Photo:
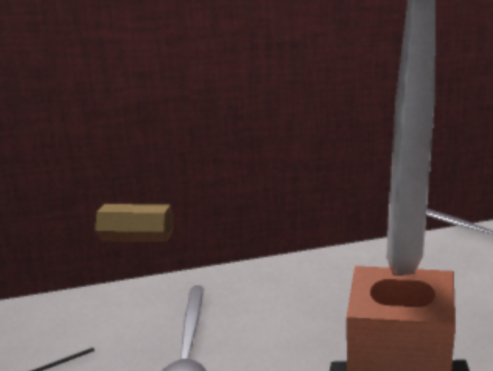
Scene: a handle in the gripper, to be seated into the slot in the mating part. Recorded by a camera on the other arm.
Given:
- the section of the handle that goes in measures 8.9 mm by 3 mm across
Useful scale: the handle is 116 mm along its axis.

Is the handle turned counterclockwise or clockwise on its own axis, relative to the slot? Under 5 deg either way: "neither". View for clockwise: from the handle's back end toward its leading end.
Counterclockwise

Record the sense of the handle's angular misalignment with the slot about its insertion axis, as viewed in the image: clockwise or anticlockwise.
anticlockwise

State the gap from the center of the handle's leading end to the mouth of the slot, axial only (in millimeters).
1.5 mm

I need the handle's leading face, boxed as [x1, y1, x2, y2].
[392, 271, 414, 276]

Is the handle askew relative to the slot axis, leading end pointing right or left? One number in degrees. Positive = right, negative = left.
-1

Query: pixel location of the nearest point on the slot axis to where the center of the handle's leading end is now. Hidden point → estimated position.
[402, 287]

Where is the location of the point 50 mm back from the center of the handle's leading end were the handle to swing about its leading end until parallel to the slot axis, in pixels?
[412, 59]

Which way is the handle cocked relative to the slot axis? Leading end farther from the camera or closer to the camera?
Closer

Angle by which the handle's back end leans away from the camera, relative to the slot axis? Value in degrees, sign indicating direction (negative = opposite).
22

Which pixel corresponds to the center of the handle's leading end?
[403, 273]

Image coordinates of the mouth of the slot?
[402, 292]

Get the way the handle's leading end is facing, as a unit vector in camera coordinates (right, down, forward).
[-0.06, 0.98, 0.18]

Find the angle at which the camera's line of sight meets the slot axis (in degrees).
47 deg

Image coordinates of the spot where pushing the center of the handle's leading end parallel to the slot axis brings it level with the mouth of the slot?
[403, 279]

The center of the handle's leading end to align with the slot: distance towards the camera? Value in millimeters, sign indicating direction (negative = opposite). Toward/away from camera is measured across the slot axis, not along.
4.3

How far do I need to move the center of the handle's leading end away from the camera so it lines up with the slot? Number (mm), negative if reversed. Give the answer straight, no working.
-4.3

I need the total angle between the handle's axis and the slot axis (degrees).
22 deg
